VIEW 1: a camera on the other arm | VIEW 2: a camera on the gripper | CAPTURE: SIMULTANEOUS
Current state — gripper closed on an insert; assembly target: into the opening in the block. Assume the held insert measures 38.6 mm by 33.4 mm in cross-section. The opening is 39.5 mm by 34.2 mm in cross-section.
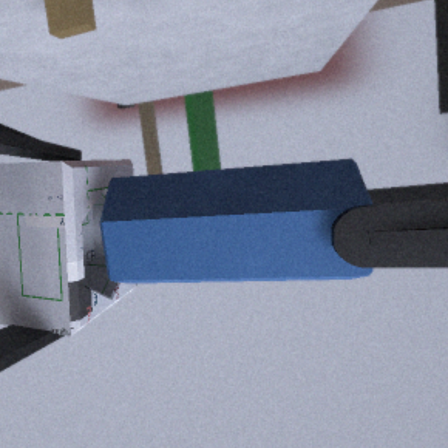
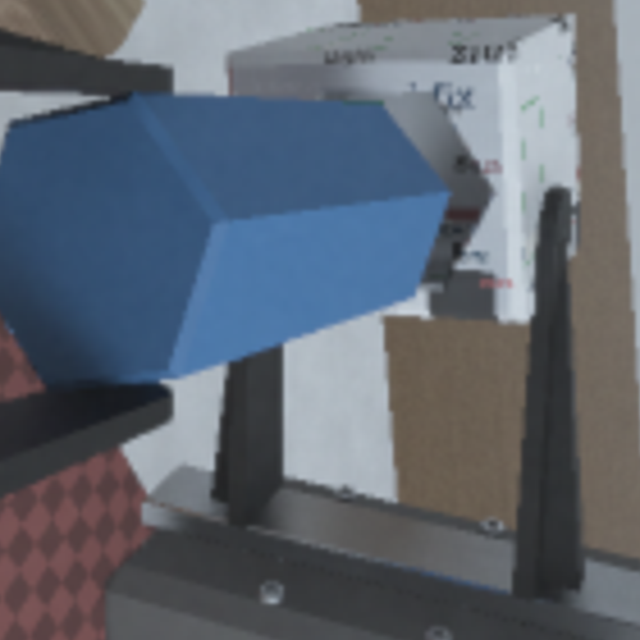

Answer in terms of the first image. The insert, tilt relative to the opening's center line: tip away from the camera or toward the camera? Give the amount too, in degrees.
Toward, 10°
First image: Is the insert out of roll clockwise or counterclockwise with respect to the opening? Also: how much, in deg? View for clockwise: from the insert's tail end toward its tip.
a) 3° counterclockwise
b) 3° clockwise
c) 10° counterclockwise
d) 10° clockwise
c
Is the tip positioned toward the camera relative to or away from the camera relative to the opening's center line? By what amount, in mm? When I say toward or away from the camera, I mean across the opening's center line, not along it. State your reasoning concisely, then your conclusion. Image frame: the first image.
The first image: tip at [116, 232], opening at [109, 243]
The second image: tip at [350, 208], opening at [381, 189]
Let g be the gap along the axis, d the offset away from the first image's camera, and s the offset downward in the first image
s ≈ -3.9 mm
In the first image it looks 2.1 mm out along the axis: 0.89 g + 0.46 d + 0.01 s = 2.1
In the second image it looks 6.4 mm out along the axis: 0.41 g - 0.65 d - 0.64 s = 6.4
Solving: g = 4.2 mm, d = -3.4 mm
Answer: Toward, 3.4 mm
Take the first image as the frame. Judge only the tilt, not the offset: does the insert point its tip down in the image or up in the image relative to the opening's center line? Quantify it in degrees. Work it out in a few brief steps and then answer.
Tip at [116, 232]
50 mm back along its center line: [269, 225]
If it were straight, that would be at [269, 239]
The difference has a component of 15.1 px up in the image
At about 3.29 px/mm, that's 15.1 / 3.29 = 4.6 mm
Its tail end leans asin(4.6 / 50) = 5° that way, so its tip points down in the image
Answer: Down, 5°
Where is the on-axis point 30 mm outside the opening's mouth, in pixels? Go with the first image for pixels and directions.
[191, 248]
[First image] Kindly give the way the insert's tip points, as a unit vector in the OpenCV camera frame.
[-0.97, 0.06, 0.23]
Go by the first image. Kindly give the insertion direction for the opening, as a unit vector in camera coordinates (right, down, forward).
[-0.92, -0.01, 0.40]
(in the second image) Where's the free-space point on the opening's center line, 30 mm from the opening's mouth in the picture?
[315, 235]
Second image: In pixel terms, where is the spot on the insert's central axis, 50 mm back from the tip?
[197, 229]
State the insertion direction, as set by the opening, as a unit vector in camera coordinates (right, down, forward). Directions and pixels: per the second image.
[0.38, -0.19, 0.90]
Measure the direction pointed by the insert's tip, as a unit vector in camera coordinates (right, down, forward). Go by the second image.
[0.44, 0.00, 0.90]
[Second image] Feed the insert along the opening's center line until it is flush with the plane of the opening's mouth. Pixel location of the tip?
[358, 202]
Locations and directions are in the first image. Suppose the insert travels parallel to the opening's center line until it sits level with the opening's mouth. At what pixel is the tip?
[105, 232]
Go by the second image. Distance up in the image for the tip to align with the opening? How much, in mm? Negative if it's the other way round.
+2.8
